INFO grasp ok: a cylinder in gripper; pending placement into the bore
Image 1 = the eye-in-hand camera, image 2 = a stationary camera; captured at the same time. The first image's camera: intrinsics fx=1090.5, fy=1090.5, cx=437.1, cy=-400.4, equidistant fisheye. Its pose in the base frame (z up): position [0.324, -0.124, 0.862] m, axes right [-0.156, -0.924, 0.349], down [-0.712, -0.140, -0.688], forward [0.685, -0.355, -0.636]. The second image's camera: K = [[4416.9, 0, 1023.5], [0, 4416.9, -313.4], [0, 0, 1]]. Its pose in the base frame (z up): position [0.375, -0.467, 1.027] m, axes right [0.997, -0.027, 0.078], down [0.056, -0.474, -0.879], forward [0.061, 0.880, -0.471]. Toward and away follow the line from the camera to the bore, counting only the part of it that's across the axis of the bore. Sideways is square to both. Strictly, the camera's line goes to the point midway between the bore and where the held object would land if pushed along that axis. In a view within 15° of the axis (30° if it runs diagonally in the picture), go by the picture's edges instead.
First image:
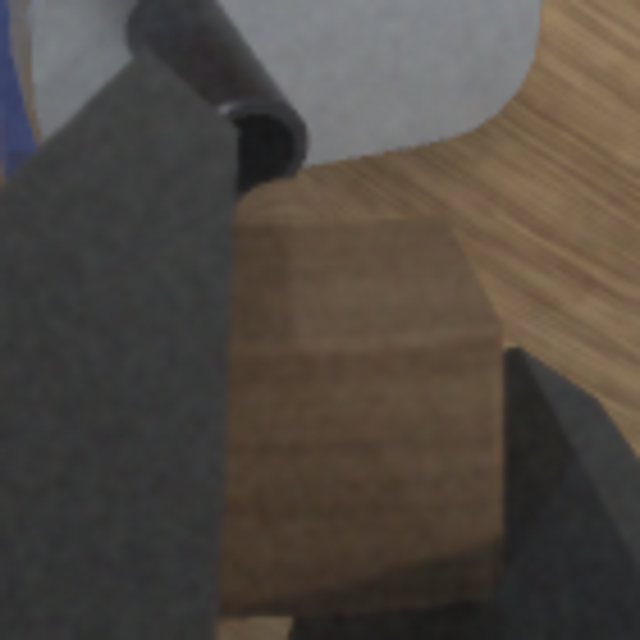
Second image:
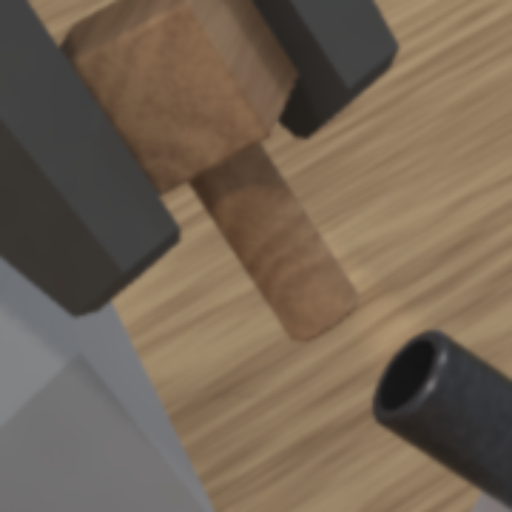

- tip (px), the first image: x=283, y=225
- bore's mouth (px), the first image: x=250, y=154
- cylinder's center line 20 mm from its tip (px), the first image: x=298, y=356
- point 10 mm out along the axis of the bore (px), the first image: x=296, y=226
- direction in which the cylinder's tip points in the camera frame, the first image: [-0.17, 0.19, 0.97]
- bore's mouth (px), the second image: x=406, y=375
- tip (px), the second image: x=327, y=320
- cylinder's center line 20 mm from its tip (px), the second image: x=208, y=138
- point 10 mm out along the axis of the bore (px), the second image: x=323, y=319
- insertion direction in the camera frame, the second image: [0.68, 0.57, 0.46]
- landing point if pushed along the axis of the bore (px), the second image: x=404, y=371
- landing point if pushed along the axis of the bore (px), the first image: x=241, y=157
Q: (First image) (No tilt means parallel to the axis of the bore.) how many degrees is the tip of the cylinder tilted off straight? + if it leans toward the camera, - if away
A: -22°
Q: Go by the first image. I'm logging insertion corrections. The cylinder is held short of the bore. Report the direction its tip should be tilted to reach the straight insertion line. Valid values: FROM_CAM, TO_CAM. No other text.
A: TO_CAM
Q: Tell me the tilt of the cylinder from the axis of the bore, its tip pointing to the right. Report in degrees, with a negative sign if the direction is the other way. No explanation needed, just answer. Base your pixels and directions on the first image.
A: 9
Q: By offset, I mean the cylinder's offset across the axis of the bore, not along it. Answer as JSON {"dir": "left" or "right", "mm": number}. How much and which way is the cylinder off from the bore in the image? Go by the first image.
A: {"dir": "left", "mm": 0.7}
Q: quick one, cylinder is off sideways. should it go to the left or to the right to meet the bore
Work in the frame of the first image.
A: to the right
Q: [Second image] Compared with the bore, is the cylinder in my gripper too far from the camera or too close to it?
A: It's too far from the camera.
